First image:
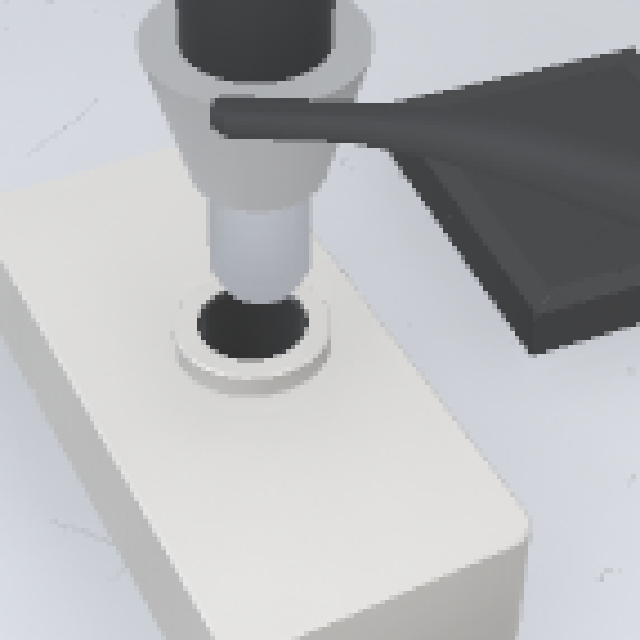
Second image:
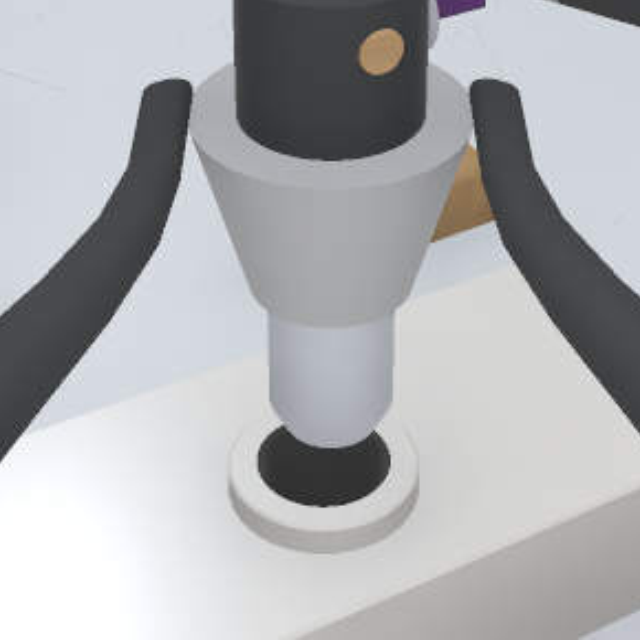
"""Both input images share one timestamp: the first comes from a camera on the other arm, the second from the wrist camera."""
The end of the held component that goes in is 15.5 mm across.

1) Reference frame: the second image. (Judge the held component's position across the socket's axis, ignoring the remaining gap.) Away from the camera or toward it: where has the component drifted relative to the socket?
Toward it

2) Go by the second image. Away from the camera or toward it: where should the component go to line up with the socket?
Away from it

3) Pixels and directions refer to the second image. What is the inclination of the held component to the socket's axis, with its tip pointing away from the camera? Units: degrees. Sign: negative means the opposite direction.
0
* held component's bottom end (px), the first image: (261, 278)
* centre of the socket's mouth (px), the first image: (252, 321)
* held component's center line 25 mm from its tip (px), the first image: (258, 150)
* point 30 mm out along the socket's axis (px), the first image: (249, 172)
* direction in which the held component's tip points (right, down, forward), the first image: [-0.07, 0.78, 0.63]
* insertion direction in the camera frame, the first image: [-0.07, 0.78, 0.63]
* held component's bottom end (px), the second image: (331, 415)
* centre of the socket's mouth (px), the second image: (323, 459)
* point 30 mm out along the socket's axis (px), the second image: (323, 269)
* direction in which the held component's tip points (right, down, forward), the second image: [0.00, 0.88, 0.47]
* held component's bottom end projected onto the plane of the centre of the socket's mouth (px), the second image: (331, 466)
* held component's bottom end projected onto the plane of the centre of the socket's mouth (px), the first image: (262, 318)
